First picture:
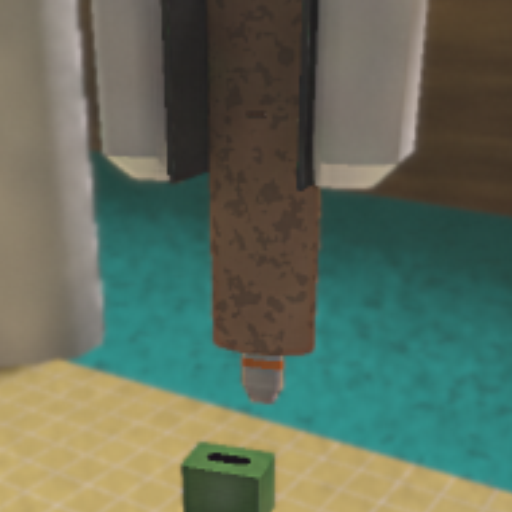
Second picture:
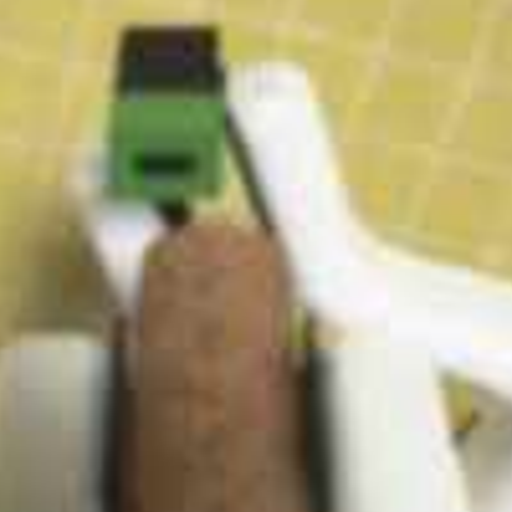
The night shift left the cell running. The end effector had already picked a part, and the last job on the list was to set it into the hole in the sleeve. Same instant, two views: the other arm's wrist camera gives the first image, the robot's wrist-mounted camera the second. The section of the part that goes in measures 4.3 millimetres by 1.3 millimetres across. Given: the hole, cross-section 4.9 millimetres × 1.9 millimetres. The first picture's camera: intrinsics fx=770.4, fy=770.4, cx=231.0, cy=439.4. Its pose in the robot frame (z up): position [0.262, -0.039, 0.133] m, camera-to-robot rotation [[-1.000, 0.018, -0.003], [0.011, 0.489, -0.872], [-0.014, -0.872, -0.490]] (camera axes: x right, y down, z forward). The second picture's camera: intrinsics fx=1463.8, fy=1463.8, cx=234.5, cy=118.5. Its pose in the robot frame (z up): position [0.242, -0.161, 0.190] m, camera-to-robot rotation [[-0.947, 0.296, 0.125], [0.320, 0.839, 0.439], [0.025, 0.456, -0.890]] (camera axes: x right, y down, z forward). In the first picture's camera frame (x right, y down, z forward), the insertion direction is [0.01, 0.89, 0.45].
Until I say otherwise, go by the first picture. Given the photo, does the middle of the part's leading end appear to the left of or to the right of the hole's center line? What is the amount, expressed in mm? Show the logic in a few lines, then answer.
Tip at (262, 401), hole at (228, 459)
Gap along the axis ≈ 7.5 mm
Pushed straight in, it lands at (261, 466)
Its miss has a component of 32.9 px to the right
Scale that way ≈ 9.4 px/mm
Offset = 32.9 / 9.4 = 3.5 mm
Answer: right, 3.5 mm

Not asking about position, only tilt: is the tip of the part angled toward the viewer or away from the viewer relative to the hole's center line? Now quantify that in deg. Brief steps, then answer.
If it were straight, the part would be seen about 66° from end-on
It's seen about 67° from end-on
Its tail end leans 67 - 66 = 1° away from the viewer, so its tip points toward the viewer
Answer: toward, 1°

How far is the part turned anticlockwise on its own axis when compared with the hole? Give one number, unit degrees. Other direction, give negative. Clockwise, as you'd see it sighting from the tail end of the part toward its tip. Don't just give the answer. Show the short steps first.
Across its tip, its midline runs from (250, 400) to (273, 403)
Matched to the hole, that would run from (250, 400) to (273, 403)
So it's rolled about 0°
Answer: 0

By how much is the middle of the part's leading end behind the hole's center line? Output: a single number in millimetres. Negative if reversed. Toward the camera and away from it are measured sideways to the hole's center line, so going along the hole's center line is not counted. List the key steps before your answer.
The first picture: tip at (262, 401), hole at (228, 459)
The second picture: tip at (215, 217), hole at (164, 165)
Let g be the gap along the axis, d the offset away from the first picture's camera, and s the offset to the right in the first picture
s ≈ 3.5 mm
In the first picture it looks 5.7 mm out along the axis: 0.88 g + 0.47 d - 0.01 s = 5.7
In the second picture it looks 3.6 mm out along the axis: 0.45 g - 0.83 d - 0.32 s = 3.6
Solving: g = 7.4 mm, d = -1.7 mm
Answer: -1.7
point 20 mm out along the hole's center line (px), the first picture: (226, 274)
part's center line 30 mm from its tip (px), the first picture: (265, 72)
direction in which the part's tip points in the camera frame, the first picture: [0.01, 0.90, 0.44]
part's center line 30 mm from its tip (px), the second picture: (215, 477)
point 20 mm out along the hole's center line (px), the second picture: (156, 302)
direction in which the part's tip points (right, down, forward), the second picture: [-0.01, -0.41, 0.91]
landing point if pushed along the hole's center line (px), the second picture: (214, 171)

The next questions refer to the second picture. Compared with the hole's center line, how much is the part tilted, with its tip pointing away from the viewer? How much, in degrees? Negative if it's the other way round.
1
